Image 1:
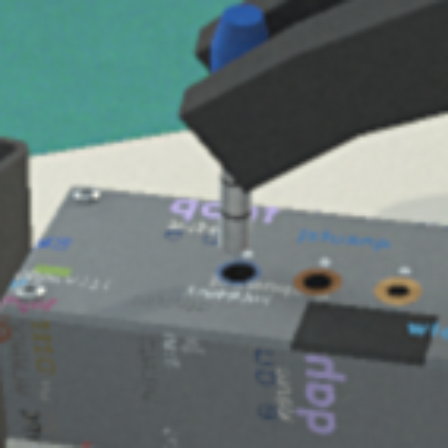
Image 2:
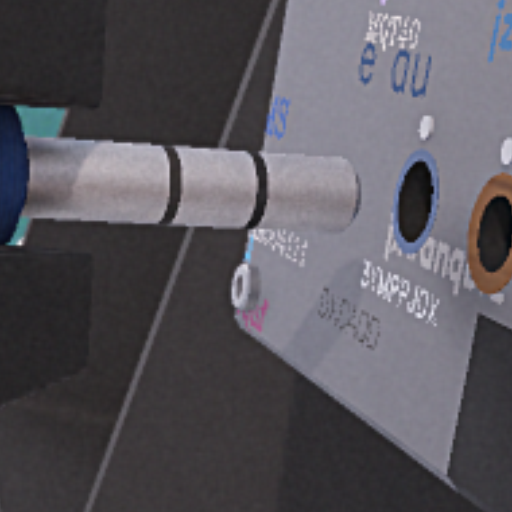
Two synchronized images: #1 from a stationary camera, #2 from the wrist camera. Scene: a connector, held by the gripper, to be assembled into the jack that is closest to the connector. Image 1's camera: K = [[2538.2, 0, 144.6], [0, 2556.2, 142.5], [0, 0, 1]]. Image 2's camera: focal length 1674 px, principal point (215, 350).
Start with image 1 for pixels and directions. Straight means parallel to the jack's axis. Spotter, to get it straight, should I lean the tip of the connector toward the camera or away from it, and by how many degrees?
Toward the camera, 4°
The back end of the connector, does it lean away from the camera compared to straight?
No
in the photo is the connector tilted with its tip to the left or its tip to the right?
left
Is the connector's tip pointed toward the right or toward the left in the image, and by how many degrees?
Toward the left, 4°
